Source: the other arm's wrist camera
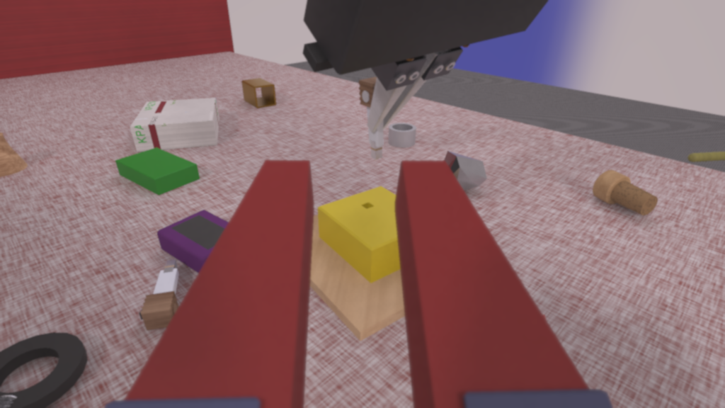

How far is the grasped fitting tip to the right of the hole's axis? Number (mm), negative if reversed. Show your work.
Bottom at (376, 157), hole at (367, 205)
Gap along the axis ≈ 29.4 mm
Pushed straight in, it lands at (375, 197)
Its miss has a component of 7.9 px to the right
Scale that way ≈ 1.5 px/mm
Offset = 7.9 / 1.5 = 5.3 mm
=> +5.3

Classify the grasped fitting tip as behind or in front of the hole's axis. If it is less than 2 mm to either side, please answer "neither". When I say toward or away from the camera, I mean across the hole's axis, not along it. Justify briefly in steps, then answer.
Bottom at (376, 157), hole at (367, 205)
Gap along the axis ≈ 29.4 mm
Pushed straight in, it lands at (375, 197)
Its miss has a component of 7.9 px away from the viewer
Scale that way ≈ 0.73 px/mm
Offset = 7.9 / 0.73 = 10.8 mm
=> behind

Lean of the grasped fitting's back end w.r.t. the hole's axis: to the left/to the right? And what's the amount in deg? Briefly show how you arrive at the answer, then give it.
Bottom at (376, 157)
30 mm back along its center line: (375, 111)
If it were straight, that would be at (378, 111)
The difference has a component of 3.1 px to the left
At about 1.65 px/mm, that's 3.1 / 1.65 = 1.9 mm
Its back end leans asin(1.9 / 30) = 4° that way, so its bottom points to the right
=> left, 4°

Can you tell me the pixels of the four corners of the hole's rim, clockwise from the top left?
(361, 204), (368, 202), (374, 205), (366, 208)

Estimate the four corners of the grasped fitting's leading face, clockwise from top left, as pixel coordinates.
(370, 157), (377, 155), (382, 157), (375, 159)

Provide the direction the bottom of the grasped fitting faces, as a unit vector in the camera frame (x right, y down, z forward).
[0.05, 0.87, 0.49]

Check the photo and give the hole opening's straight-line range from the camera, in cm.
26.7 cm
